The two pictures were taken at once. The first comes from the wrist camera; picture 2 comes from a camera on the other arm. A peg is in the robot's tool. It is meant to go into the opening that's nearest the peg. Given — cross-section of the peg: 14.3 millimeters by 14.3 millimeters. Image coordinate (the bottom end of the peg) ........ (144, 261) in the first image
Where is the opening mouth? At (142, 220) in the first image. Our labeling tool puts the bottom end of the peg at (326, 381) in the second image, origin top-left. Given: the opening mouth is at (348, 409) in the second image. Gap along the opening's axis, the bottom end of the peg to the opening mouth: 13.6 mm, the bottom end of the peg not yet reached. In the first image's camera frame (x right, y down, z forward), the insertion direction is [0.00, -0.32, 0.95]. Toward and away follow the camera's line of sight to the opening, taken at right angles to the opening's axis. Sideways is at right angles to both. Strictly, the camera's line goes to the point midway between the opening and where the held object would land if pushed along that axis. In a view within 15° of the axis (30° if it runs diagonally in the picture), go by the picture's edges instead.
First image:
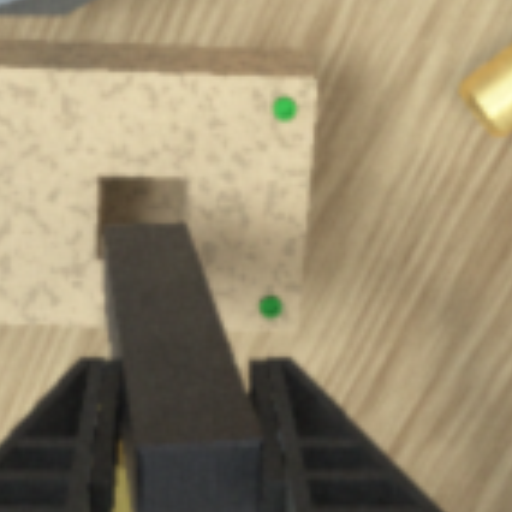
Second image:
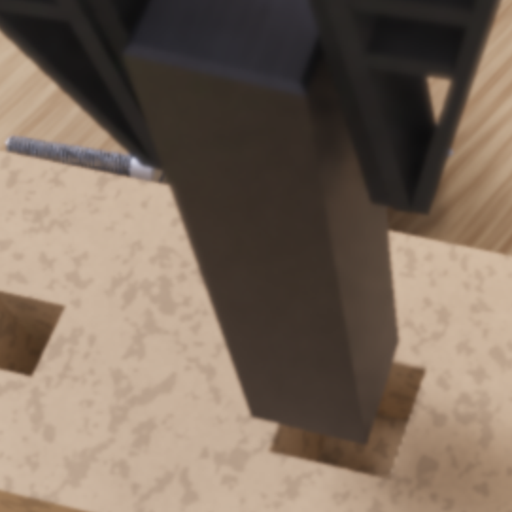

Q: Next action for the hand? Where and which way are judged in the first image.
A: Tilt the peg's rear end 7° left, pivoting on its leading end. Roll it 2° clockwise, as seen from its rear end. Shift the peg 0.8 mm left and 2.5 mm towards the camera. Then slide it straight in.
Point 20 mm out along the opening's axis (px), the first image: (139, 262)
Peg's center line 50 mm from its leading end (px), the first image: (179, 411)
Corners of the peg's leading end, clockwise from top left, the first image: (105, 227), (182, 224), (181, 294), (107, 298)
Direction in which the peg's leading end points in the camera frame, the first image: [-0.11, -0.32, 0.94]
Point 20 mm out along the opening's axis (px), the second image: (317, 336)
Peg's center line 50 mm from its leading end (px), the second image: (275, 142)
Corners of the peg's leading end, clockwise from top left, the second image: (291, 322), (393, 346), (363, 441), (258, 416)
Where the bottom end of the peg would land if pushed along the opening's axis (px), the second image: (347, 427)
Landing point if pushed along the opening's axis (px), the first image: (146, 233)
